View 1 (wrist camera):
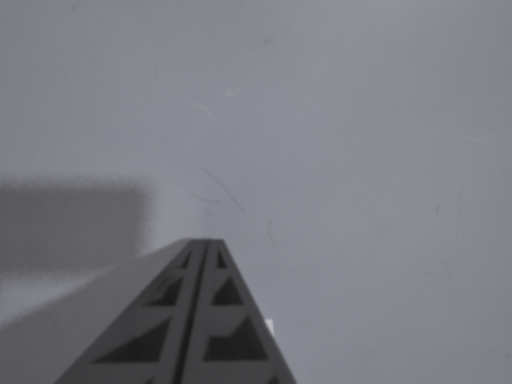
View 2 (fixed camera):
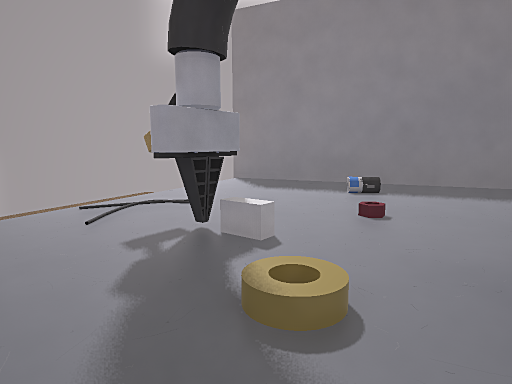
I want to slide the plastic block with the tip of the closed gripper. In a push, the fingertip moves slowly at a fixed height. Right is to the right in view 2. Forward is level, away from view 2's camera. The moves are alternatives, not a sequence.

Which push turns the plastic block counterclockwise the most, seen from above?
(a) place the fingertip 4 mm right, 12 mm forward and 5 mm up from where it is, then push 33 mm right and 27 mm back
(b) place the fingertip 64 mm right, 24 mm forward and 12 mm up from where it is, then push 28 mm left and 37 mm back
(b)

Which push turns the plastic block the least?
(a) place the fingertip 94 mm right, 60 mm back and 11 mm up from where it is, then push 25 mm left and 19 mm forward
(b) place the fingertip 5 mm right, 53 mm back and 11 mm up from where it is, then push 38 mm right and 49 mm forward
(a)

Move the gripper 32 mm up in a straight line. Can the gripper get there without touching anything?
Yes.

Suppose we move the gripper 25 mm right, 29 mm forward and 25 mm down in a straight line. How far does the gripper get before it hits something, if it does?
About 13 mm

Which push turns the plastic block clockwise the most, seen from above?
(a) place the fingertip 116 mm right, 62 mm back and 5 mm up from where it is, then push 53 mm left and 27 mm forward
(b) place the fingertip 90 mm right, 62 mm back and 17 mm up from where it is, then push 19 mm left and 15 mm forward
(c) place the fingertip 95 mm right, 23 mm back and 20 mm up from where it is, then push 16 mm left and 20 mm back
(c)
